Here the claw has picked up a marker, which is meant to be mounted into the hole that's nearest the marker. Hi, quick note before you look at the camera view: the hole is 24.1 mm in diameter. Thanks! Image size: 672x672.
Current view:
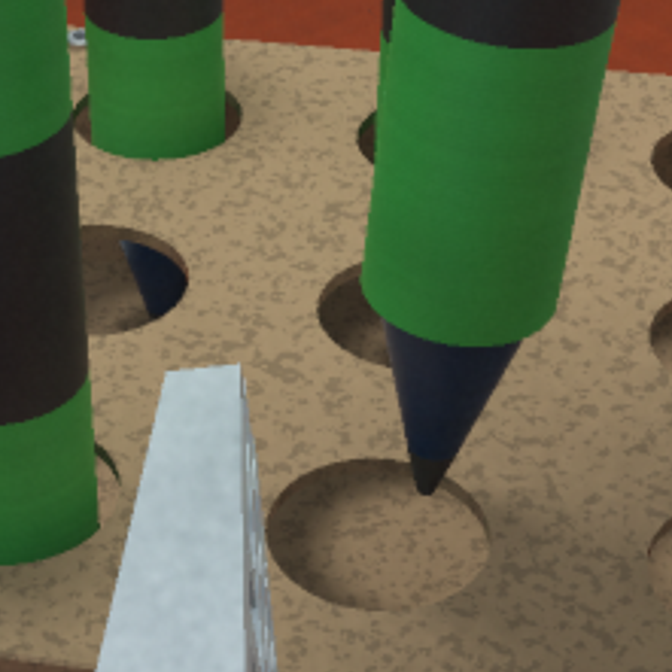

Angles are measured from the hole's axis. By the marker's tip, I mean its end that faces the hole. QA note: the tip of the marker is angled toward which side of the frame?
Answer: Left

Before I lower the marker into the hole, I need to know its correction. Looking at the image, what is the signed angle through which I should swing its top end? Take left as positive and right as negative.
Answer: 3.5°

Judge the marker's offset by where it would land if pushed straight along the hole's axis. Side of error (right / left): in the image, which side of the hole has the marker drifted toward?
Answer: Right

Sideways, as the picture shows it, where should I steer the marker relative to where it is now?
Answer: Further left
